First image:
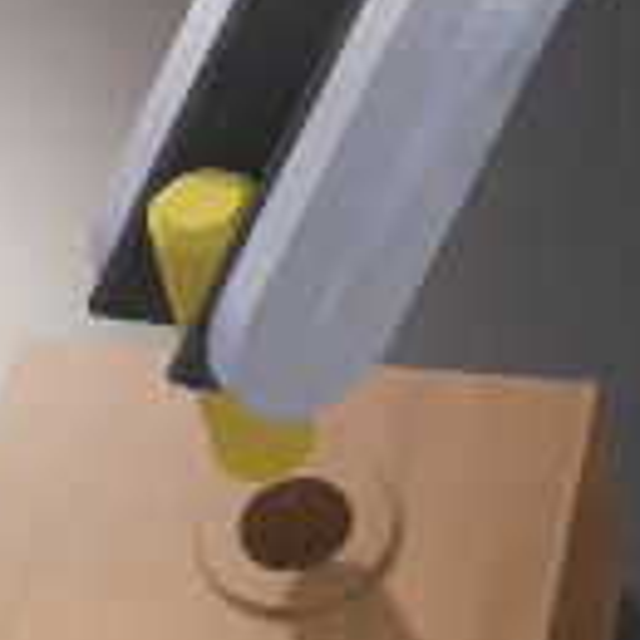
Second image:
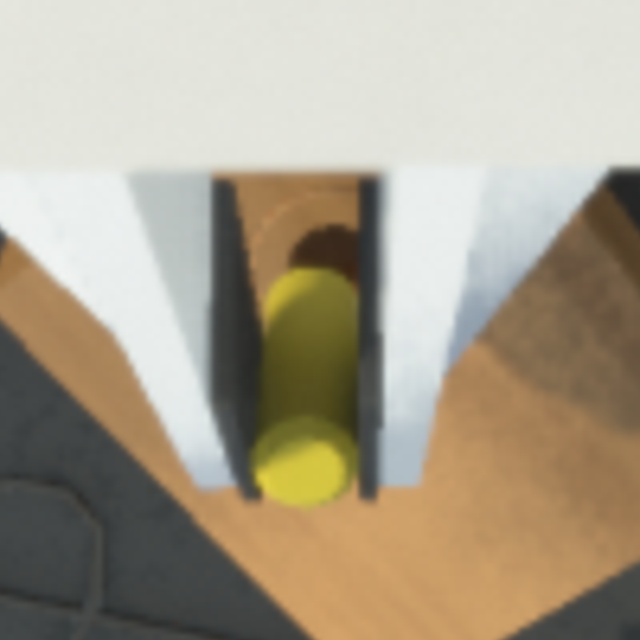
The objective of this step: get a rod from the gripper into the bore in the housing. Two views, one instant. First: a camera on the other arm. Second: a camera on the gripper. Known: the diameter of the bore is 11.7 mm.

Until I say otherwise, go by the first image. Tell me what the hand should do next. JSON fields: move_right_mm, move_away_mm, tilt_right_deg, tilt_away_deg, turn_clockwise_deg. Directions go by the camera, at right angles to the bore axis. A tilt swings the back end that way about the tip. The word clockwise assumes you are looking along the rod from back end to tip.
{"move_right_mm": 0.9, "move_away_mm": -2.4, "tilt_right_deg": 0, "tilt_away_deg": 0, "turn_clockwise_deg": 0}
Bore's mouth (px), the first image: (295, 523)
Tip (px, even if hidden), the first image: (267, 449)
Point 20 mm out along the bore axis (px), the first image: (262, 392)
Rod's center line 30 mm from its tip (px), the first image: (212, 238)
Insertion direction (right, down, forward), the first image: [0.14, 0.75, 0.65]
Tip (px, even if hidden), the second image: (312, 302)
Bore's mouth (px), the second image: (335, 269)
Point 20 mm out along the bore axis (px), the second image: (334, 351)
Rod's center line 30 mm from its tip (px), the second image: (306, 443)
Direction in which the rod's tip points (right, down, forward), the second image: [0.00, -0.50, 0.87]
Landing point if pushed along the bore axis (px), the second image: (313, 266)
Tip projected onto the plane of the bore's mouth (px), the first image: (282, 507)
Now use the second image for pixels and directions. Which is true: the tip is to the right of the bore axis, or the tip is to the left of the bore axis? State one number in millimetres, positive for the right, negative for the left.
-3
